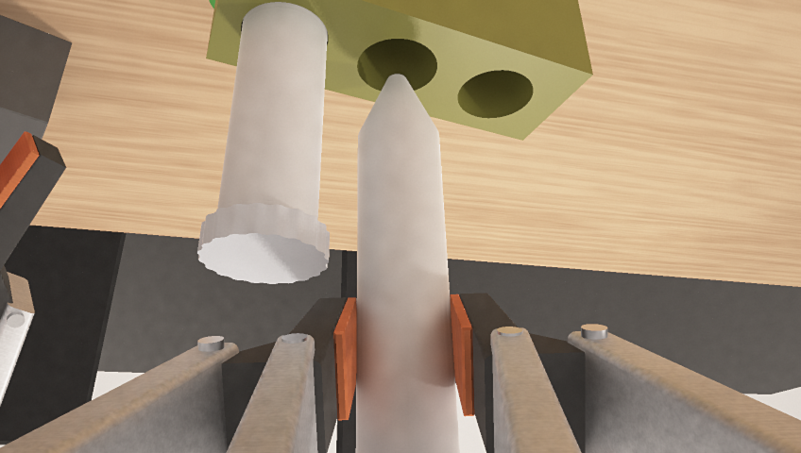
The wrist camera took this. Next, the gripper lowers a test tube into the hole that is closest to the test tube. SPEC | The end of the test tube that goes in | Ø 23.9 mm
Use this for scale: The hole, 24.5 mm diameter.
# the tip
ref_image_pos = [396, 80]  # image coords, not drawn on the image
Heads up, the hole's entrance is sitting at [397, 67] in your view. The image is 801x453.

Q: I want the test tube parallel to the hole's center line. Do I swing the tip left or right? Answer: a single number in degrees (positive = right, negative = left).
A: 0.6

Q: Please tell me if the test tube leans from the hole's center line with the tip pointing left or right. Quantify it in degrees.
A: 0.6° left

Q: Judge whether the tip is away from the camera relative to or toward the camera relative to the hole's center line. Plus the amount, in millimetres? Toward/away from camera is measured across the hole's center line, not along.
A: 3 mm away

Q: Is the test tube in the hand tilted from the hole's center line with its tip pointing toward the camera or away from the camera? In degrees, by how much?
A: 0.5° toward
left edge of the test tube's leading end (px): [387, 80]
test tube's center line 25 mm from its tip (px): [398, 148]
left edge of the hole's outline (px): [357, 68]
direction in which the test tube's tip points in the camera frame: [-0.03, -0.90, 0.44]
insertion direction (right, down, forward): [-0.02, -0.89, 0.45]
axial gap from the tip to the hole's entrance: 2 mm
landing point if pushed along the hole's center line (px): [396, 74]
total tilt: 0.7°
